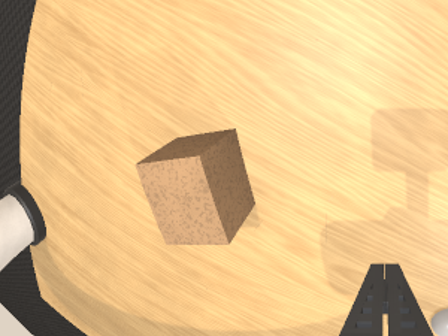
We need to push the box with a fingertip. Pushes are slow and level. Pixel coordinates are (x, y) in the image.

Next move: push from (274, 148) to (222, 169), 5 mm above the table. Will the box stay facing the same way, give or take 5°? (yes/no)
yes
